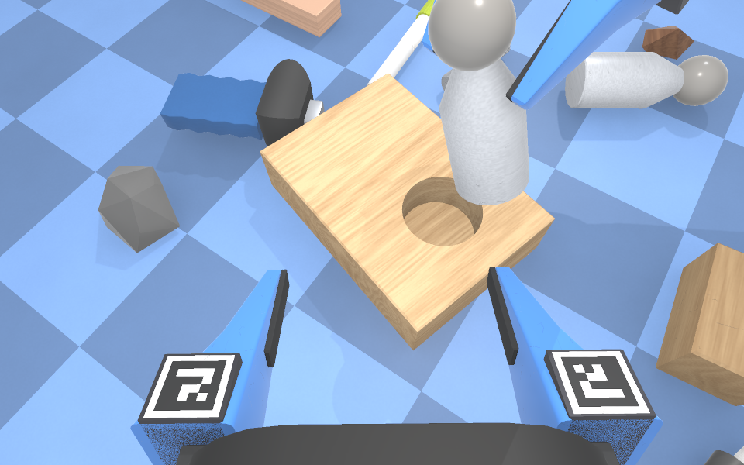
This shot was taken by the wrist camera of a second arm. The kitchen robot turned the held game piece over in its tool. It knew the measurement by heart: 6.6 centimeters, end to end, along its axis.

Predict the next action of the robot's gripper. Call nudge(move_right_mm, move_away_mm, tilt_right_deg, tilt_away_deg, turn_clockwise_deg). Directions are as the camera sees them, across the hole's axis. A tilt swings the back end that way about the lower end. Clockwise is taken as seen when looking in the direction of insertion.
nudge(-13.4, -8.1, 18, -7, 0)
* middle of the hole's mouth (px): x=442, y=210
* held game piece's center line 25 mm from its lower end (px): x=483, y=120
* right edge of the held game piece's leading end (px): x=527, y=180
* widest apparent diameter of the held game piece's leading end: 72 px
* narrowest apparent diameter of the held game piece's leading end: 49 px
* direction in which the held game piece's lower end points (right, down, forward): [0.27, 0.63, 0.73]
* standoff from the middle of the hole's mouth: 14.4 mm
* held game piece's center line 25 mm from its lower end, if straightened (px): x=508, y=131
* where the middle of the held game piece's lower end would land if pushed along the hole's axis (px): x=483, y=201
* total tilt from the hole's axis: 20°
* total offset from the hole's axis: 15.6 mm
